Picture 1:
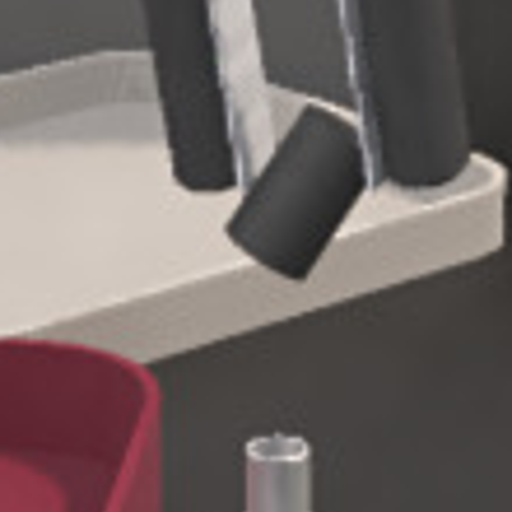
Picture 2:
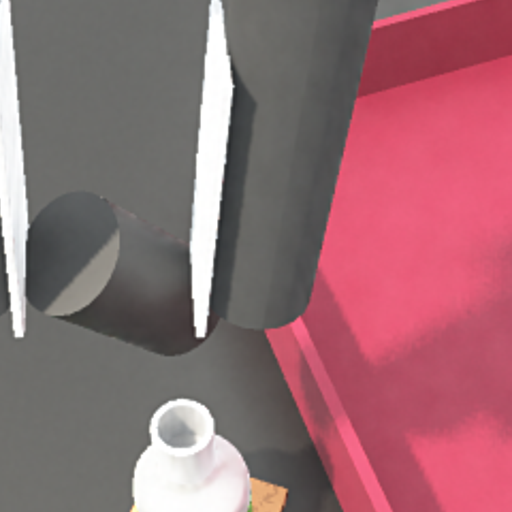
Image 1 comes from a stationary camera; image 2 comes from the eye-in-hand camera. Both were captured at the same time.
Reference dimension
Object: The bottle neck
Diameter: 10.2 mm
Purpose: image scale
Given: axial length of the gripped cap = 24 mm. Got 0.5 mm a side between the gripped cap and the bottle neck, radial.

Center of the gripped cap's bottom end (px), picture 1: (263, 254)
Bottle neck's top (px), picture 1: (277, 448)
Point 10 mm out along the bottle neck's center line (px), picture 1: (277, 390)
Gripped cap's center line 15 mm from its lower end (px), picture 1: (315, 176)
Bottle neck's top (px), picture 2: (181, 426)
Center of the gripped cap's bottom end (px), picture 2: (177, 301)
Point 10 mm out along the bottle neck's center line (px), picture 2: (176, 394)
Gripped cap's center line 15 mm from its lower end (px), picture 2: (112, 272)
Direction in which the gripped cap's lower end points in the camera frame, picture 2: [0.59, 0.25, 0.76]
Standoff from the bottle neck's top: 33.0 mm
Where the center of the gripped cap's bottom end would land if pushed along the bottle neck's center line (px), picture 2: (194, 422)
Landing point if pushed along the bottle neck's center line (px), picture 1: (264, 447)
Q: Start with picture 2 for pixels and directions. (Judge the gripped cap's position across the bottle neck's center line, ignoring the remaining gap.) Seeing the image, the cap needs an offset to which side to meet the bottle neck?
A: The left
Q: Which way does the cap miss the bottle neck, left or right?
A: right
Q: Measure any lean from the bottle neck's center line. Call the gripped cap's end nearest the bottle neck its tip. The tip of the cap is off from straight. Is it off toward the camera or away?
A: away
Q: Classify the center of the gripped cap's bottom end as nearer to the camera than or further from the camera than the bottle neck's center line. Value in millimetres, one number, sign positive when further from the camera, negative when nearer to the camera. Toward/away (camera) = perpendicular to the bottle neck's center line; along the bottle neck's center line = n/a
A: 0.5
